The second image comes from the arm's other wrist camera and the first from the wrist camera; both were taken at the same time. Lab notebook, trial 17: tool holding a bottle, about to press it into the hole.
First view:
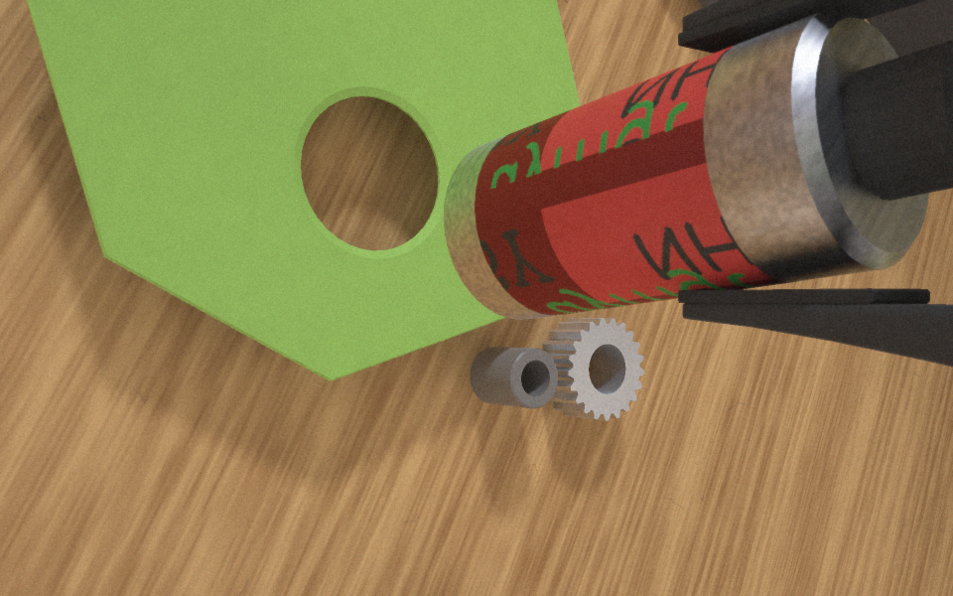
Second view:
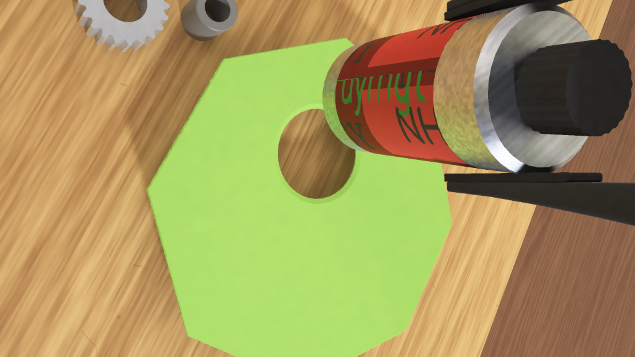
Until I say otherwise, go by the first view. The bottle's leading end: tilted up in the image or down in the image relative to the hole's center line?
down
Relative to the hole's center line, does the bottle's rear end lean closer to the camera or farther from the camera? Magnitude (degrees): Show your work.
If it were straight, the bottle would be seen about 37° from end-on
It's seen about 43° from end-on
Its rear end leans 43 - 37 = 6° farther from the camera, so its leading end points closer to the camera
So: 6° farther
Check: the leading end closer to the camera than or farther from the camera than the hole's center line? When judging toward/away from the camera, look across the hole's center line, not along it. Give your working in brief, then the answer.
The first view: leading end at (508, 231), hole at (375, 172)
The second view: leading end at (368, 98), hole at (319, 153)
Let g be the gap along the axis, d the offset away from the first view's camera, and s the offset downward in the first view
s ≈ 19.2 mm
In the first view it looks 21.5 mm out along the axis: 0.49 g + 0.87 d - 0.08 s = 21.5
In the second view it looks 16.8 mm out along the axis: 0.5 g - 0.84 d - 0.2 s = 16.8
Solving: g = 44.1 mm, d = 1.7 mm
So: farther
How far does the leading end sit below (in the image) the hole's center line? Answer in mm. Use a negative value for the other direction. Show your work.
Leading end at (508, 231), hole at (375, 172)
Gap along the axis ≈ 43.9 mm
Pushed straight in, it lands at (401, 249)
Its miss has a component of 80.2 px down in the image
Scale that way ≈ 4.17 px/mm
Offset = 80.2 / 4.17 = 19.2 mm
So: +19.2
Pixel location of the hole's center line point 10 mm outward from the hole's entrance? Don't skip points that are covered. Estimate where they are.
(395, 166)
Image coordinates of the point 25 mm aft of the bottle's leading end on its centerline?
(601, 207)
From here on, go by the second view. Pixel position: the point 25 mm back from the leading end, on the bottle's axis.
(411, 96)
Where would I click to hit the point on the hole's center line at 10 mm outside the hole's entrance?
(332, 153)
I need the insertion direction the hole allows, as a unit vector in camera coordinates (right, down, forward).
[-0.50, -0.03, 0.87]
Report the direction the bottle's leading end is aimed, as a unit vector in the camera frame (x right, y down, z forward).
[-0.41, -0.12, 0.90]
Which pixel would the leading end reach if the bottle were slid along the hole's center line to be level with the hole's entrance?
(305, 108)
